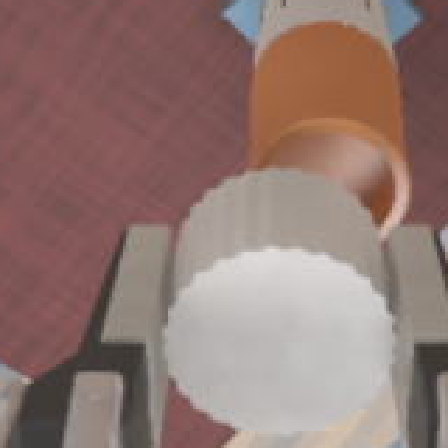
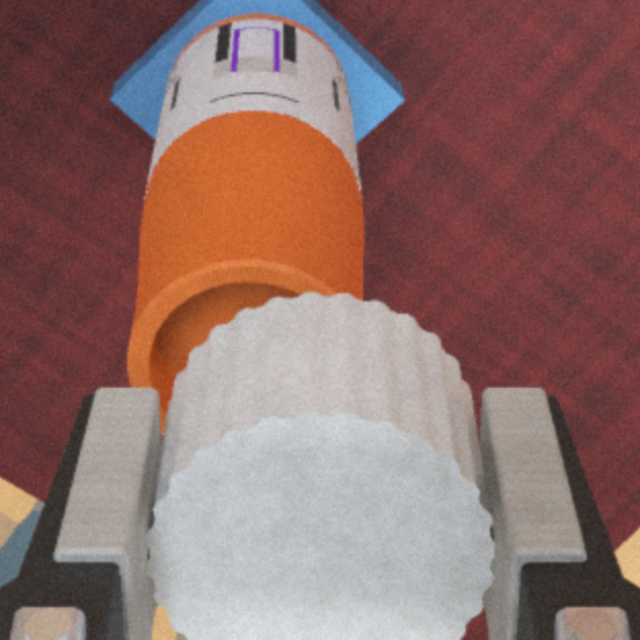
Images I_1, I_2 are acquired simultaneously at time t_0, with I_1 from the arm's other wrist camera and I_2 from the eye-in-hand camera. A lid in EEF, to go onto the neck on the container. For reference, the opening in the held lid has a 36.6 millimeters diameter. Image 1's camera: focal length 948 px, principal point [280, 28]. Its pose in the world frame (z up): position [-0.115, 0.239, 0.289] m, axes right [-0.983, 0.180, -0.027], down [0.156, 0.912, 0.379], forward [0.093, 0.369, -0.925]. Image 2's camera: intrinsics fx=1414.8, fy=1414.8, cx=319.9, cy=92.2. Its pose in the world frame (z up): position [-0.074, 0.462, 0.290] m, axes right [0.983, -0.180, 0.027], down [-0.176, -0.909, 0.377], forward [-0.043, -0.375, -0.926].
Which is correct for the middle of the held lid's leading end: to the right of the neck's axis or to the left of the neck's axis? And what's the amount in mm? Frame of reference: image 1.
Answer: Left, 10.2 mm

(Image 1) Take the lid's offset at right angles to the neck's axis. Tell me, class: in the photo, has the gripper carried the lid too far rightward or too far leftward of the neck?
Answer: It has carried it too far leftward.

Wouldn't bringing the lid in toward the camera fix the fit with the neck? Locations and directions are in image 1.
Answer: Yes

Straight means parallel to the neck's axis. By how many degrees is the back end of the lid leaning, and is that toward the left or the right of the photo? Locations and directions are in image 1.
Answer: 2°, toward the right.

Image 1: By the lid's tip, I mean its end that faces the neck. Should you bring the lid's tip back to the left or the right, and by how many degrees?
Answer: The right, 2°
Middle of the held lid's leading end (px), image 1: [279, 256]
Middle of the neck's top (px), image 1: [329, 192]
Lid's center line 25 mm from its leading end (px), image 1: [279, 342]
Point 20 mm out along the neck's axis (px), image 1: [331, 247]
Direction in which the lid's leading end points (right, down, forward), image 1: [0.00, -0.38, 0.93]
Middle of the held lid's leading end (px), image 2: [320, 425]
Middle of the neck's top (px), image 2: [247, 368]
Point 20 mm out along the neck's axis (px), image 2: [244, 452]
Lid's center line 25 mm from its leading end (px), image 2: [321, 553]
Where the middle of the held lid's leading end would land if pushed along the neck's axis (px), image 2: [317, 348]
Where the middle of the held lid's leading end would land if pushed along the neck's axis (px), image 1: [282, 204]

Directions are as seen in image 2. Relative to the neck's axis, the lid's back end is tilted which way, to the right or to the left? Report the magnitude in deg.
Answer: Left, 2°

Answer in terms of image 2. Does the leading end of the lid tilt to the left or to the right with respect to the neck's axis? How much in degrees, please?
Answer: Right, 2°

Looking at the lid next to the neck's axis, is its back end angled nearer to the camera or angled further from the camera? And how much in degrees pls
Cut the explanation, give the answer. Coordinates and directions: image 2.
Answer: 0°
